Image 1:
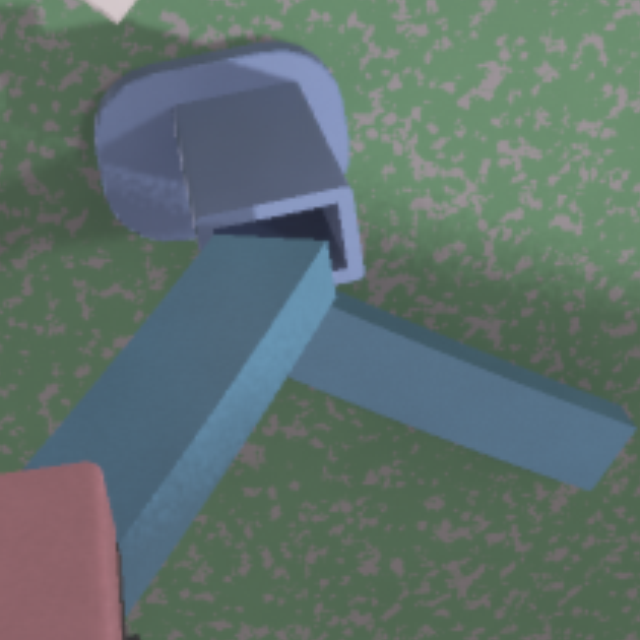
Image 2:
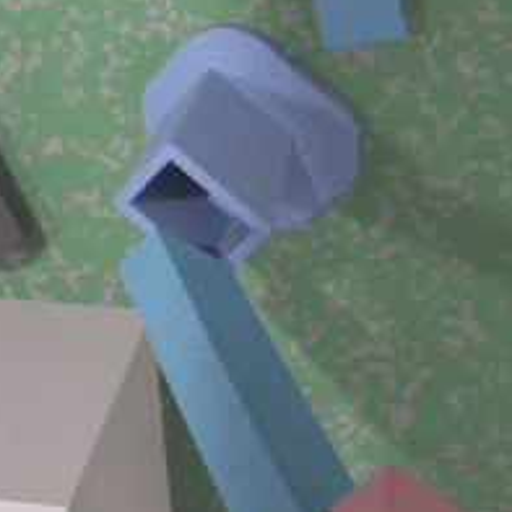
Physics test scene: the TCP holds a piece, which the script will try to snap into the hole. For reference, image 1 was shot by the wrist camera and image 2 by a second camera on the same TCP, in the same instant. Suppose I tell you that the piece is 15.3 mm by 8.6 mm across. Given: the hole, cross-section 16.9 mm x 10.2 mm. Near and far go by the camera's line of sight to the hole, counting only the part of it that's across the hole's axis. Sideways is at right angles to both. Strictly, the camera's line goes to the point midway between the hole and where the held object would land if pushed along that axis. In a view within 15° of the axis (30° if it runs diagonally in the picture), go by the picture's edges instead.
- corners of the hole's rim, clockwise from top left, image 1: (212, 228), (338, 202), (348, 268), (224, 294)

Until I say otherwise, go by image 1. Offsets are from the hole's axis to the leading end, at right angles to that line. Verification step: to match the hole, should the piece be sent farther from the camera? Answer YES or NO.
YES

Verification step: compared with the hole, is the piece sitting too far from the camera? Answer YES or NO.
NO
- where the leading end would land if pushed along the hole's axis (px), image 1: (264, 230)
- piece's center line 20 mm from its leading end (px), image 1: (210, 356)
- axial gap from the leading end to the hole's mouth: 11 mm
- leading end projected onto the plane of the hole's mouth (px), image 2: (186, 237)
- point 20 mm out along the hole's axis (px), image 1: (304, 317)
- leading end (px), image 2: (174, 265)
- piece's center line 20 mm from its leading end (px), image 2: (218, 355)

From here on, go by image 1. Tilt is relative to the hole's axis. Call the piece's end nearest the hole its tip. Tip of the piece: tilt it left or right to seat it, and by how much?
Left by 31°

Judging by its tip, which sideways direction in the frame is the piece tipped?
Right
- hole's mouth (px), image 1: (281, 249)
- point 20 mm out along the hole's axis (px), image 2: (168, 268)
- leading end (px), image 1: (275, 265)

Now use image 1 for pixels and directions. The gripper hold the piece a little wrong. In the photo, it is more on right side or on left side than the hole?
Left side
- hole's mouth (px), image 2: (190, 216)
